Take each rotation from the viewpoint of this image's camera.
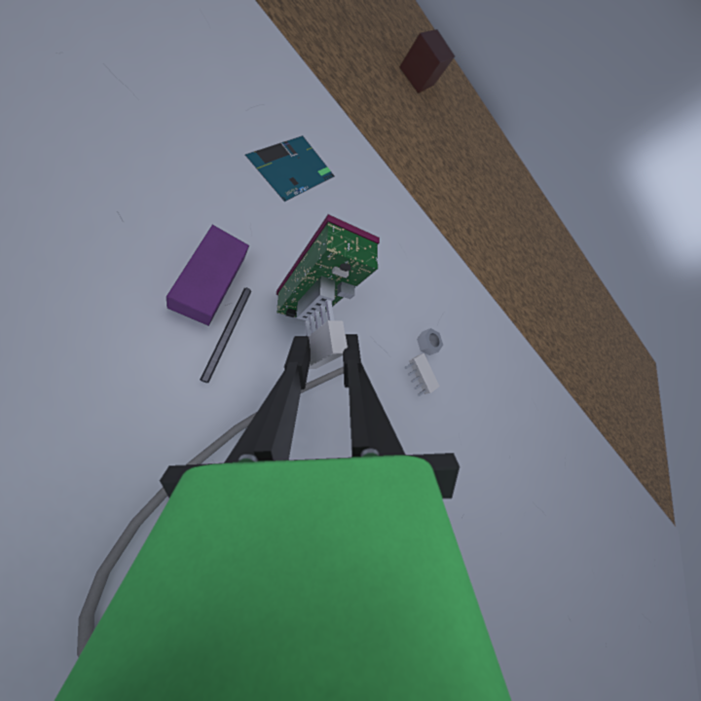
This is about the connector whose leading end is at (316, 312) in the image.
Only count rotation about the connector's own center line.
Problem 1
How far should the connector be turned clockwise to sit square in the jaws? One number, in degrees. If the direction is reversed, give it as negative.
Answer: -30
